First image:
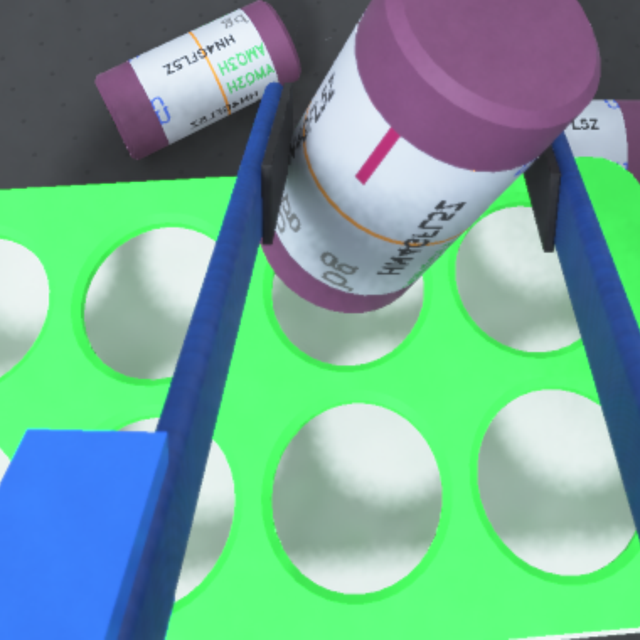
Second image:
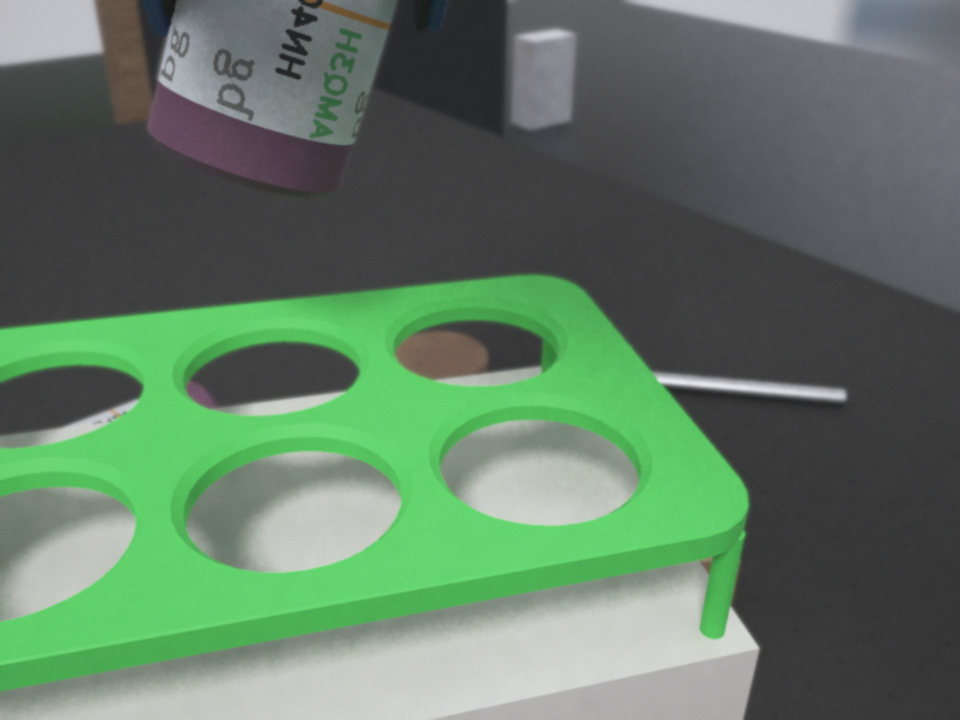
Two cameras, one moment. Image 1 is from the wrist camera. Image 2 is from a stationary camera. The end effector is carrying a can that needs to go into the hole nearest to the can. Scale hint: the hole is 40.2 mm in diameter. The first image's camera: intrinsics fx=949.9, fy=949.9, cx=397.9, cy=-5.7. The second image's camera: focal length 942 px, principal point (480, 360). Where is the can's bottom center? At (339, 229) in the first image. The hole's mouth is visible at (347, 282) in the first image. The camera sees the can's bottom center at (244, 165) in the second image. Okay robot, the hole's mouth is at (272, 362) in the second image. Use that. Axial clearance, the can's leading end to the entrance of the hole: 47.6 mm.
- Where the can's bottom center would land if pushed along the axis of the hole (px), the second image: (267, 369)
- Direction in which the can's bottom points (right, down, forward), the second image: [-0.34, 0.89, 0.31]

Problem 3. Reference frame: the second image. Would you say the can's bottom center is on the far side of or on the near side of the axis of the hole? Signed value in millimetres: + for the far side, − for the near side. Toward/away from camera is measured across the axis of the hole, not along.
-3.1

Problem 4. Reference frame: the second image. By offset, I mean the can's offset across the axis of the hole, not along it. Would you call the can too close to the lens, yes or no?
Yes
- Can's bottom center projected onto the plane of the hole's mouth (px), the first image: (343, 294)

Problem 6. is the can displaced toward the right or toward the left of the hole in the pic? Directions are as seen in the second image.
toward the left
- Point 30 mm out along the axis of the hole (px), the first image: (346, 243)
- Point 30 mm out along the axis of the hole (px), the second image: (259, 240)

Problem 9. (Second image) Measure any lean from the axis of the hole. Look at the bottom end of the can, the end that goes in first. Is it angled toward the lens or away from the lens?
toward
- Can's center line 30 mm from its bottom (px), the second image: (284, 15)
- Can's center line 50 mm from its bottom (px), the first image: (432, 107)

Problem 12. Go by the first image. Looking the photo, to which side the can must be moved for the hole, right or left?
Right
